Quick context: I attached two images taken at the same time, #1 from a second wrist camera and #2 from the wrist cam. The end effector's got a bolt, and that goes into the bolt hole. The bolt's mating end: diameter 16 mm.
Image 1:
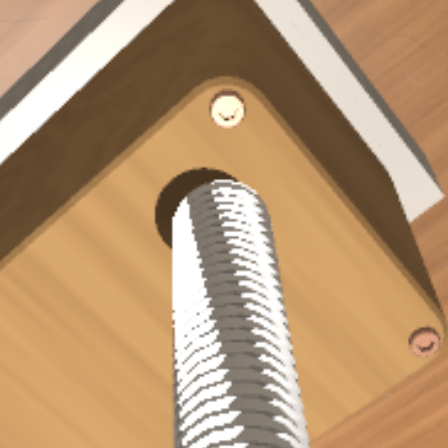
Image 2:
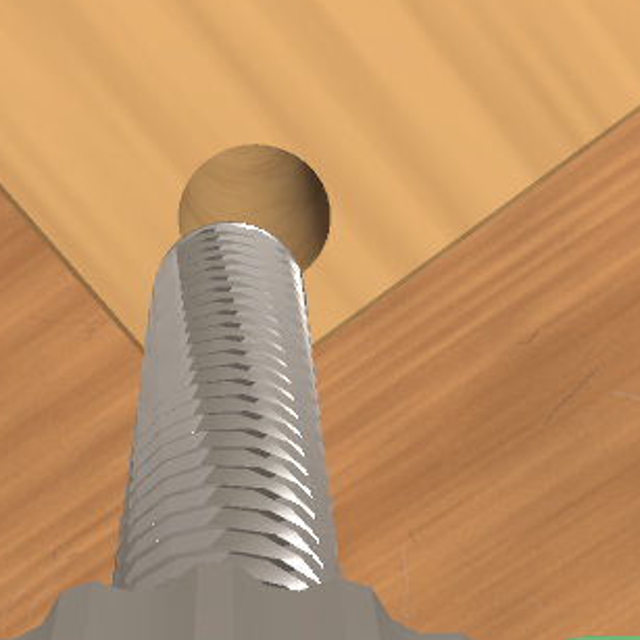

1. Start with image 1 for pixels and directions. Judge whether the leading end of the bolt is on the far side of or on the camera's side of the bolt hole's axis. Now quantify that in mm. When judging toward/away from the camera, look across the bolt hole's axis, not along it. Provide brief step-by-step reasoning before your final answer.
Image 1: tip at (222,225), bolt hole at (204,215)
Image 2: tip at (229,290), bolt hole at (254,217)
Let g be the gap along the axis, d the offset away from image 1's camera, and s the offset to the right in image 1
s ≈ 2.9 mm
In image 1 it looks 1.6 mm out along the axis: 0.41 g + 0.91 d - 0.02 s = 1.6
In image 2 it looks 7.3 mm out along the axis: 0.31 g - 0.95 d - 0.06 s = 7.3
Solving: g = 12.5 mm, d = -3.8 mm
So: 3.8 mm to the camera's side
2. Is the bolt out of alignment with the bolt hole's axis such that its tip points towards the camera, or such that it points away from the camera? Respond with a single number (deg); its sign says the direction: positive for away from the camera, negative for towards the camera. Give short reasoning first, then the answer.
If it were straight, the bolt would be seen about 25° from end-on
It's seen about 25° from end-on
Its back end leans 25 - 25 = 0°
So: 0
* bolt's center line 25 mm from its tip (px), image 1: (228,302)
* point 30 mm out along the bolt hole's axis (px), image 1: (206,301)
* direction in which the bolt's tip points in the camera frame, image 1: [-0.03, -0.63, 0.78]
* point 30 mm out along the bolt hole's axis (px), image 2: (261,317)
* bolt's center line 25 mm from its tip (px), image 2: (228,388)
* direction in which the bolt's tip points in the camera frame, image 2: [0.00, -0.29, 0.96]
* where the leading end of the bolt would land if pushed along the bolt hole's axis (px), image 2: (228,250)
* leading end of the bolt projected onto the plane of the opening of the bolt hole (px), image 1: (220,193)
